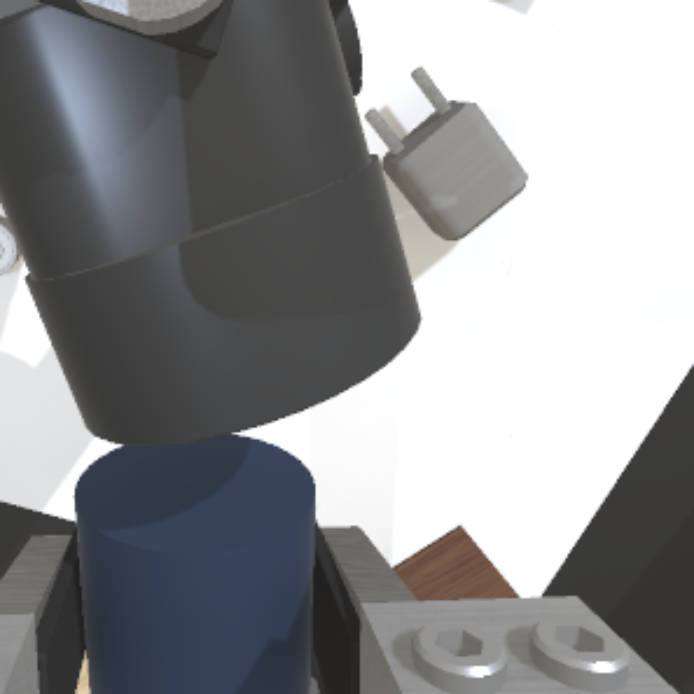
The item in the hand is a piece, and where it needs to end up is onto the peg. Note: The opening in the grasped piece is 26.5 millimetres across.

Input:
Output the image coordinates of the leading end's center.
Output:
(247, 359)

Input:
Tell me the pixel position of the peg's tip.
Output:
(195, 482)

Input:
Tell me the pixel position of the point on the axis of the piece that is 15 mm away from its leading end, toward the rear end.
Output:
(192, 197)

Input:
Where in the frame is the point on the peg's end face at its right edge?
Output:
(314, 481)

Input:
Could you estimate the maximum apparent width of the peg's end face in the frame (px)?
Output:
241

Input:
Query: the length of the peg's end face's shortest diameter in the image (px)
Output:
121

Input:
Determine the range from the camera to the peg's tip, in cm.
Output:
7.2 cm

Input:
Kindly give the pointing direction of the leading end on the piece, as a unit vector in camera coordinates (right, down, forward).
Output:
[0.32, 0.92, 0.24]

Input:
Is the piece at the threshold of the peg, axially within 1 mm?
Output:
no

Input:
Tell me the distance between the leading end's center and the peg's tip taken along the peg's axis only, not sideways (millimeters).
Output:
15

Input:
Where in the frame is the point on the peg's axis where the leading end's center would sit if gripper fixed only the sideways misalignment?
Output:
(191, 342)

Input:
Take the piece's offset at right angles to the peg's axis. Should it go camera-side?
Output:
No.

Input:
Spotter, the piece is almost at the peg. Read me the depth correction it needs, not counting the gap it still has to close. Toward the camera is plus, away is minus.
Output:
-5 mm

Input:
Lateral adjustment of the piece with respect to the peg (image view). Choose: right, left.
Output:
Left

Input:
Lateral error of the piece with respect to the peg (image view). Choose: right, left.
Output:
Right

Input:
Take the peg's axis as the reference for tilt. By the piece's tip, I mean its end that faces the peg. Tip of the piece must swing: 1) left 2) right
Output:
1

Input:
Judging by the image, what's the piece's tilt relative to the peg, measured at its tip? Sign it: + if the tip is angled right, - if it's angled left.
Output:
18°
